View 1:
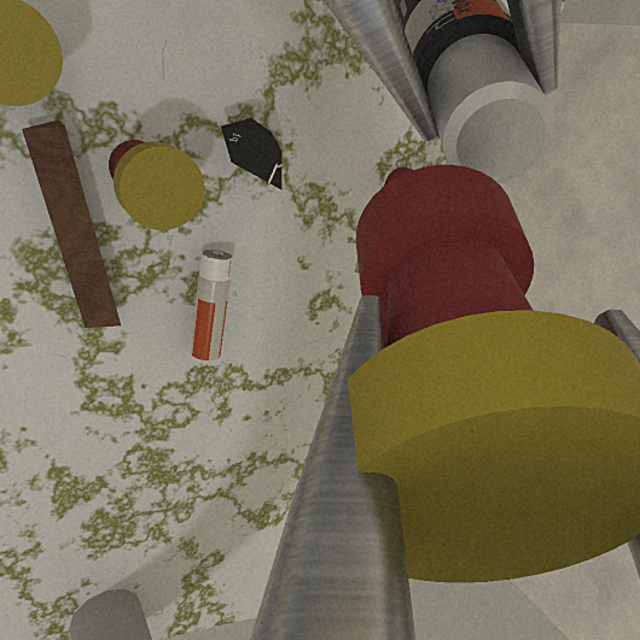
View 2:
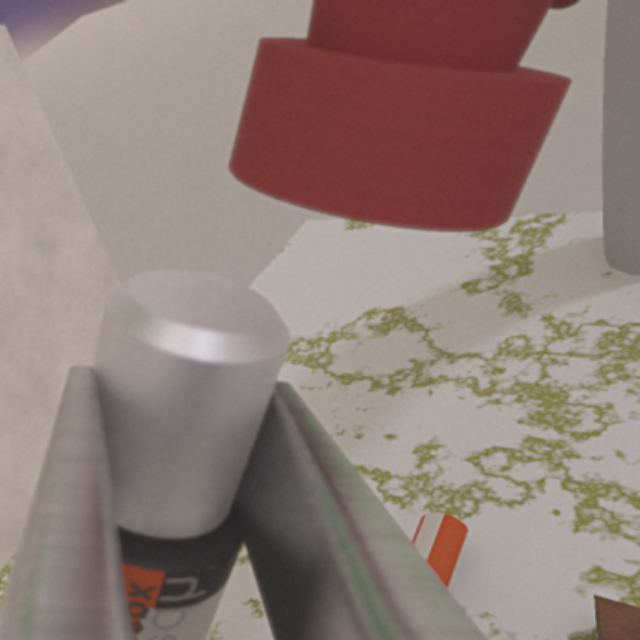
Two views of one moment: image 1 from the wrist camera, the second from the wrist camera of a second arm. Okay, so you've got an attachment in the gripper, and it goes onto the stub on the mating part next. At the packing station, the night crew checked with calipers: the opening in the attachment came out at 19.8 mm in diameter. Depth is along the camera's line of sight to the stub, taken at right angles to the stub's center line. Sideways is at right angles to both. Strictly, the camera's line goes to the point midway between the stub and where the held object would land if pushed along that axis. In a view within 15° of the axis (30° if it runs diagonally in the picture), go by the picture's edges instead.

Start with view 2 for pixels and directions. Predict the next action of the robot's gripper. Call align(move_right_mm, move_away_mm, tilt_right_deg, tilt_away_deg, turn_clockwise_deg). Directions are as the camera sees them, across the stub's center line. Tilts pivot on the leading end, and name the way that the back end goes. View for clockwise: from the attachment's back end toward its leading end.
align(-11.6, -11.3, 2, -1, 0)
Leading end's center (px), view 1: (434, 234)
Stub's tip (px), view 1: (501, 142)
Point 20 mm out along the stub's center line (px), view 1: (529, 205)
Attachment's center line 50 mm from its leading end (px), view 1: (502, 499)
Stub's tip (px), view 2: (201, 299)
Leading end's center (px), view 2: (360, 189)
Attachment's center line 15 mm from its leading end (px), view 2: (415, 29)
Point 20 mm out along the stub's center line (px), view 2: (258, 96)
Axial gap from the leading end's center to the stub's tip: 11.4 mm
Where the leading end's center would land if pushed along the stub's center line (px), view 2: (322, 290)
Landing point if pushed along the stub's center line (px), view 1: (426, 198)
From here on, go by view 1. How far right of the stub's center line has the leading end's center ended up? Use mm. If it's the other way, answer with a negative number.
-15.3
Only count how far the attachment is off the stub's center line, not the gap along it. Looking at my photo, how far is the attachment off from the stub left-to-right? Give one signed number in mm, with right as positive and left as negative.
-15.3 mm
